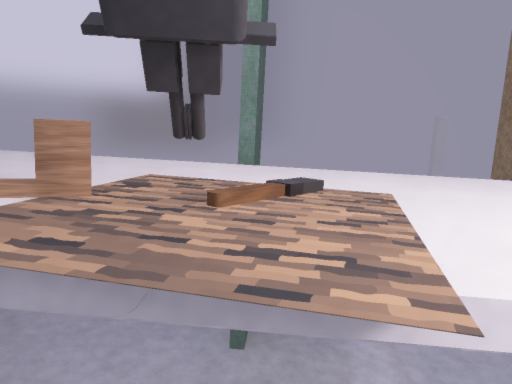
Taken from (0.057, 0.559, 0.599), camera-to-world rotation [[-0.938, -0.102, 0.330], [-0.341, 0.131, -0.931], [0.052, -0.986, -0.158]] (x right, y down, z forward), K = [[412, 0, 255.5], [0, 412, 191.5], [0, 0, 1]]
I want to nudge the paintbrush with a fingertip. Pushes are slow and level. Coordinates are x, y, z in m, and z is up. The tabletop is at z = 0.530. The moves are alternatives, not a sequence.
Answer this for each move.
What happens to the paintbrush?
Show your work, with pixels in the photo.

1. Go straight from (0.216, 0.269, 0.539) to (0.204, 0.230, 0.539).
Center of mass: (275, 189)
Path: (189, 198) to (223, 193)
Looking along the push, its line passes 0.003 m left of the center of mass.
That leaves almost no lever to turn it.
Answer: It slides along with almost no turn.

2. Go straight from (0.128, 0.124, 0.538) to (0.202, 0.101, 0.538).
Center of mass: (275, 189)
Path: (330, 188) to (271, 179)
Looking along the push, its line passes 0.048 m right of the center of mass.
Pushing on the right turns it counterclockwise.
Answer: It slides, and turns counterclockwise by about 35° (seen from above).

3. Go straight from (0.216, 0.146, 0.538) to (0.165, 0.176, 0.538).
Center of mass: (275, 189)
Path: (246, 182) to (283, 190)
Looking along the push, its line passes 0.008 m right of the center of mass.
Pushing on the right turns it counterclockwise.
Answer: It slides, and turns counterclockwise by about 20° (seen from above).

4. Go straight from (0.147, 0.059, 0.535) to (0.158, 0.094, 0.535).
Center of mass: (275, 189)
Path: (323, 182) to (308, 185)
The line of the push goes through the center of mass.
That leaves almost no lever to turn it.
Answer: It slides along with almost no turn.

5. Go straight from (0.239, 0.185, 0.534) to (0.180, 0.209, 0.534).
Center of mass: (275, 189)
Path: (211, 188) to (257, 198)
Looking along the push, its line passes 0.048 m right of the center of mass.
Pushing on the right turns it counterclockwise.
Answer: It slides, and turns counterclockwise by about 20° (seen from above).

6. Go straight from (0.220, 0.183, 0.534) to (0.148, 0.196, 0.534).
Center of mass: (275, 189)
Path: (228, 190) to (294, 199)
Looking along the push, its line passes 0.032 m right of the center of mass.
Pushing on the right turns it counterclockwise.
Answer: It slides, and turns counterclockwise by about 40° (seen from above).

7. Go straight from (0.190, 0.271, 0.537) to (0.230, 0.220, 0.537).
Center of mass: (275, 189)
Path: (218, 204) to (203, 191)
Looking along the push, its line passes 0.078 m left of the center of mass.
Pushing on the left turns it clockwise.
Answer: It slides, and turns clockwise by about 20° (seen from above).

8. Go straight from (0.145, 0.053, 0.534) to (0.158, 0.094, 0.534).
Center of mass: (275, 189)
Path: (326, 182) to (308, 185)
The line of the push goes through the center of mass.
That leaves almost no lever to turn it.
Answer: It slides along with almost no turn.
